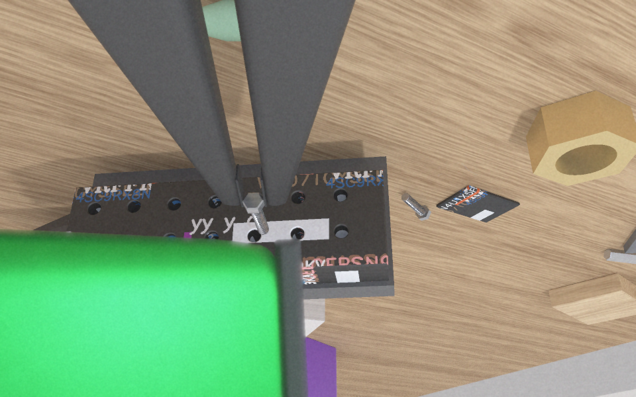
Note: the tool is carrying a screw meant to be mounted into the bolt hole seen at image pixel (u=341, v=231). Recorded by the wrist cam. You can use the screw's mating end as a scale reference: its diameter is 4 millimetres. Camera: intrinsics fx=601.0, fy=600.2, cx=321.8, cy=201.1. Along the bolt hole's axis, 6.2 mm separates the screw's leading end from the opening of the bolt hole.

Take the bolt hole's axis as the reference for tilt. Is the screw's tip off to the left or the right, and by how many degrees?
The left, 2°
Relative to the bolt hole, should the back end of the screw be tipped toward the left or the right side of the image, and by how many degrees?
Toward the left side, 2 degrees
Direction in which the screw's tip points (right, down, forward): [0.09, 0.50, 0.86]
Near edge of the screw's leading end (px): (265, 234)
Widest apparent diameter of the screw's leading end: 11 px
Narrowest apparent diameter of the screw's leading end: 10 px
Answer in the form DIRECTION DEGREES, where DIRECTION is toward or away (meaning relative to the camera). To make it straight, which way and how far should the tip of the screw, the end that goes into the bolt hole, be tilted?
away 2
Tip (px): (263, 230)
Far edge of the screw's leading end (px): (262, 225)
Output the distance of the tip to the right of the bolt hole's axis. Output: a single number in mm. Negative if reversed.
-26
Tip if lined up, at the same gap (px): (339, 223)
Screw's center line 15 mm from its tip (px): (255, 208)
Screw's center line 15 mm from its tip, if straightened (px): (254, 210)
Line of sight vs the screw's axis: 30 degrees
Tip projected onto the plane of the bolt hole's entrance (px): (267, 237)
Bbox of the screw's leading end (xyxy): [258, 225, 269, 235]
